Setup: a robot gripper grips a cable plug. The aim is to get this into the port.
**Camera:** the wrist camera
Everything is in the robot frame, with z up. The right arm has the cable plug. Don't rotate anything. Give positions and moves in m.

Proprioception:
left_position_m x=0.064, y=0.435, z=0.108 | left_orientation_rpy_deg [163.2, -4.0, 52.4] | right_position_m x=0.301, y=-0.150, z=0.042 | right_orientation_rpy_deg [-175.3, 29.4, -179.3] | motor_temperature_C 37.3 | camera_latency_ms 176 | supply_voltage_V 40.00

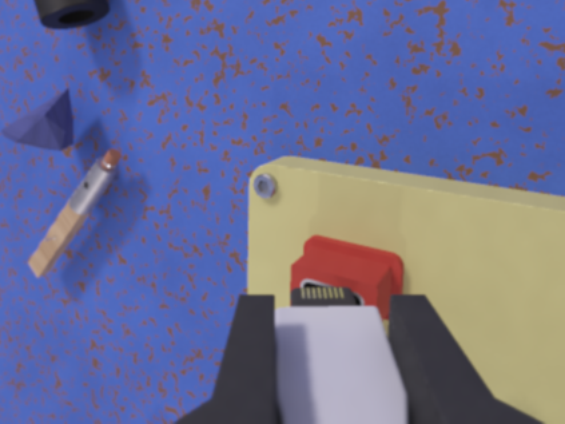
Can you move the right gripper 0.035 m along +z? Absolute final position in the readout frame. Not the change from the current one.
x=0.301, y=-0.150, z=0.077
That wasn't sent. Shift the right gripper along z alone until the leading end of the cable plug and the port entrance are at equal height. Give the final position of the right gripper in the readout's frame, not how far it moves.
x=0.301, y=-0.150, z=0.039
